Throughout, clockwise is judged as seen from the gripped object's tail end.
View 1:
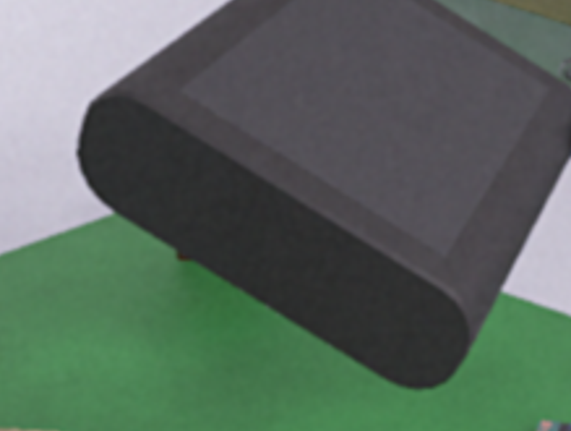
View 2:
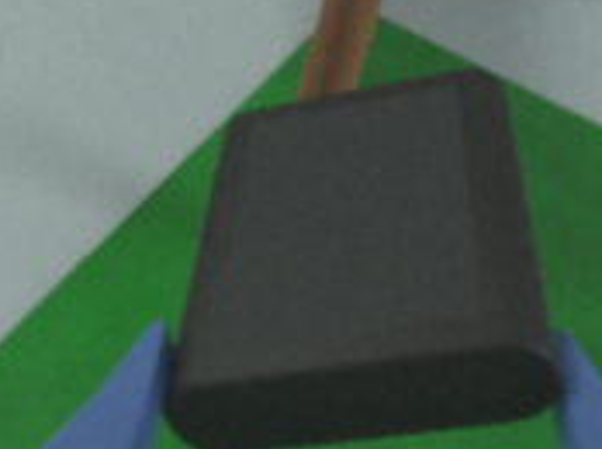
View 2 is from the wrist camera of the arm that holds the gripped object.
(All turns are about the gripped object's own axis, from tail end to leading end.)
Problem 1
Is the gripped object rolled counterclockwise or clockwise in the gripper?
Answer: counterclockwise
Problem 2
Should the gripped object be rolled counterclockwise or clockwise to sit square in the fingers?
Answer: clockwise
